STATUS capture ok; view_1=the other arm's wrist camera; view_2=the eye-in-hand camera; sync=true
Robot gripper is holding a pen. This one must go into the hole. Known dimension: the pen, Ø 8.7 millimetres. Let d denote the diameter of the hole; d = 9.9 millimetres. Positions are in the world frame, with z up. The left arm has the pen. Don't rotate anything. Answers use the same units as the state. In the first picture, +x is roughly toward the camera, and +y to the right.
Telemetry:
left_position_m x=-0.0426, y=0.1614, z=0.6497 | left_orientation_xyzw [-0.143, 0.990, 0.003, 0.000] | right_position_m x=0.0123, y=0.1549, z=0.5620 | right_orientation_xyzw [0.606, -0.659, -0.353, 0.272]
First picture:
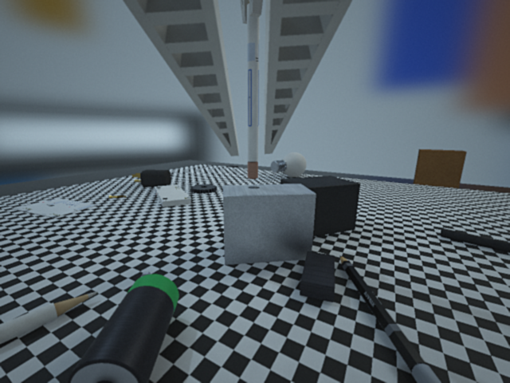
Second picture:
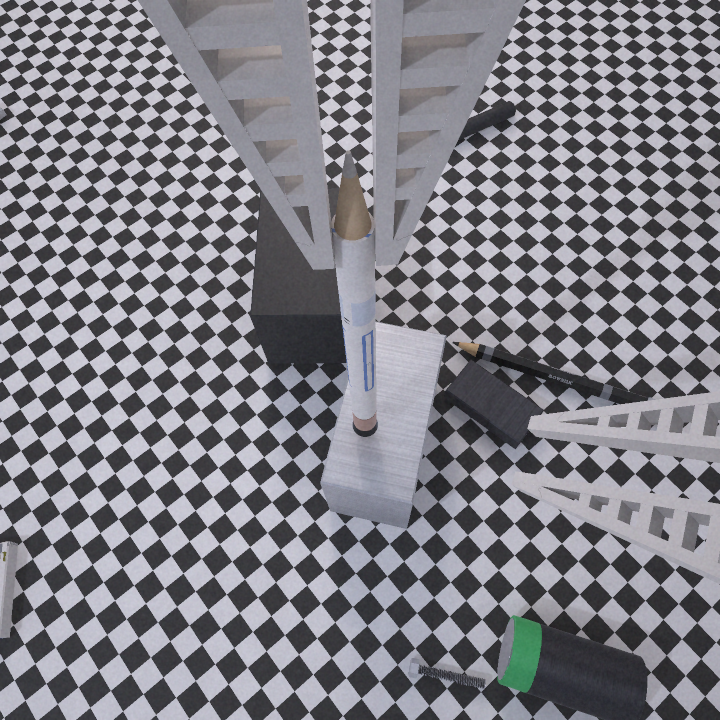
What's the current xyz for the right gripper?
x=0.0123, y=0.1549, z=0.5620

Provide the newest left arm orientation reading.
[-0.143, 0.990, 0.003, 0.000]

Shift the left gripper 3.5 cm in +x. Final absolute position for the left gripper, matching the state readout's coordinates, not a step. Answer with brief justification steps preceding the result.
Now at x=-0.0426, y=0.1614, z=0.6497
Move by x=0.0350, y=0.0000, z=0.0000
x: -0.0426 + 0.0350 = -0.0076
y: 0.1614 + 0.0000 = 0.1614
z: 0.6497 + 0.0000 = 0.6497
Answer: x=-0.0076, y=0.1614, z=0.6497
